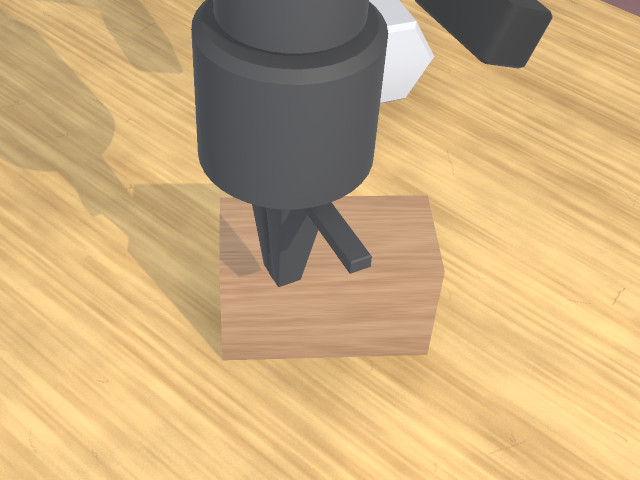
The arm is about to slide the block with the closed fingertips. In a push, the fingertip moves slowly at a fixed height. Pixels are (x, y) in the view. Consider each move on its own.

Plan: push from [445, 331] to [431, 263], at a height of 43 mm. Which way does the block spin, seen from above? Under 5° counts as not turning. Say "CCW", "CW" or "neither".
CCW

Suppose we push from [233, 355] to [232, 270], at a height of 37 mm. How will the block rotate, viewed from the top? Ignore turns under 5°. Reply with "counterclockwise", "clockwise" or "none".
clockwise

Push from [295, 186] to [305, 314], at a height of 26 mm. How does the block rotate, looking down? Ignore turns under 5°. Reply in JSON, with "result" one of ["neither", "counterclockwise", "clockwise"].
{"result": "counterclockwise"}

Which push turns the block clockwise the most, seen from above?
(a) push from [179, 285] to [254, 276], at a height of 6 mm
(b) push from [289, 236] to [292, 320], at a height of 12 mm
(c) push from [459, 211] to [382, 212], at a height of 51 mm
(a)

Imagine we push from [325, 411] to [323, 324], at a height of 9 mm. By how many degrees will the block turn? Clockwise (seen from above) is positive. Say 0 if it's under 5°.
0

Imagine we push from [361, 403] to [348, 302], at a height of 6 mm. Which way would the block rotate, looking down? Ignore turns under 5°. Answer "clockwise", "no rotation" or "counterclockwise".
counterclockwise

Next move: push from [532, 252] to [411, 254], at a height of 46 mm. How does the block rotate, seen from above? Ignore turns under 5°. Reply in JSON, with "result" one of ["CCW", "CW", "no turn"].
{"result": "no turn"}

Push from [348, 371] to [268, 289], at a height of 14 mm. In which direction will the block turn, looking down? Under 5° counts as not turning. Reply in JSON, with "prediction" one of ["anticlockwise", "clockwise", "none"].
{"prediction": "clockwise"}

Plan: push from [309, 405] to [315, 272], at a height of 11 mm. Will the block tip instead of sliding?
No.

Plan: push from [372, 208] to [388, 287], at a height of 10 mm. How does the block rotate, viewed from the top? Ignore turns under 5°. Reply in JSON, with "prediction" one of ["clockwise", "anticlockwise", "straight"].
{"prediction": "clockwise"}

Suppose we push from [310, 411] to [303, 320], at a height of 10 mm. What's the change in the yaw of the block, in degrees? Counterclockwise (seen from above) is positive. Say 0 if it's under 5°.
-25
